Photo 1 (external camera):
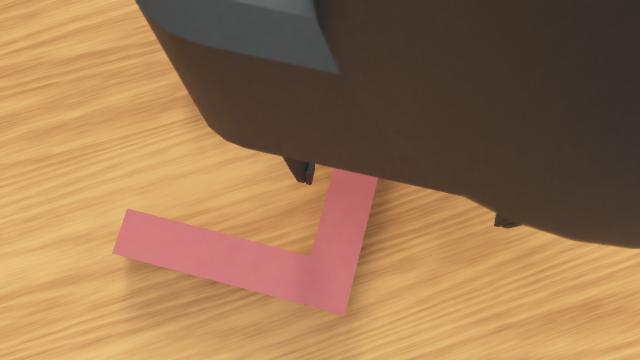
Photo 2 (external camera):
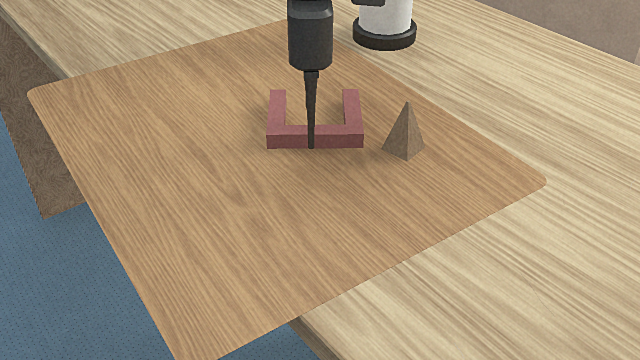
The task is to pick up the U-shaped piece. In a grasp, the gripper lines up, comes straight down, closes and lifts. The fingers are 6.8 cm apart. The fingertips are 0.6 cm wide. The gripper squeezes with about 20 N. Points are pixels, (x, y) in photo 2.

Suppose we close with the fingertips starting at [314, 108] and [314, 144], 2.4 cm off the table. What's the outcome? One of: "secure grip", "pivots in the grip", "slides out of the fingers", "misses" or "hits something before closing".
misses
